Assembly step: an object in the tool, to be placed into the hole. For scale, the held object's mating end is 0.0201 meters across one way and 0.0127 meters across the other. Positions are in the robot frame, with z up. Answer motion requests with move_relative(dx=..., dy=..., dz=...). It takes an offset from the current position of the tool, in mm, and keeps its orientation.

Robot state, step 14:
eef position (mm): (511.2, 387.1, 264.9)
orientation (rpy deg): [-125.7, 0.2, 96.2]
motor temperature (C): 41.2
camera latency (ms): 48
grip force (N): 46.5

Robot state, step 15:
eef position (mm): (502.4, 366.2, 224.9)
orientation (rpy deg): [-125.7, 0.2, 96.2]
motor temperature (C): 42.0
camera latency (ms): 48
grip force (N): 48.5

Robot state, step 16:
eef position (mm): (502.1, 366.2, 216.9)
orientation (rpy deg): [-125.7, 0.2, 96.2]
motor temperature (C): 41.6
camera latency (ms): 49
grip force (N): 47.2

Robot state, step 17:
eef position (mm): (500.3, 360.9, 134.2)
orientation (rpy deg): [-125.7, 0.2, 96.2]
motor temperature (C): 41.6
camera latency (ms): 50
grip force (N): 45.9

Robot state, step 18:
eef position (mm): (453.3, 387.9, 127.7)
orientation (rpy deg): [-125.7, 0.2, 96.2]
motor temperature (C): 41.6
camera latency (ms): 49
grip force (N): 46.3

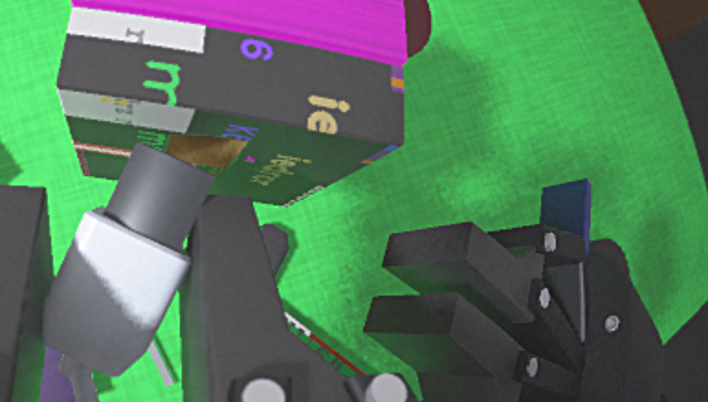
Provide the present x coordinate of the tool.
453.3
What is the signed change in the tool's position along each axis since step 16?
(-48.8, 21.7, -89.2)
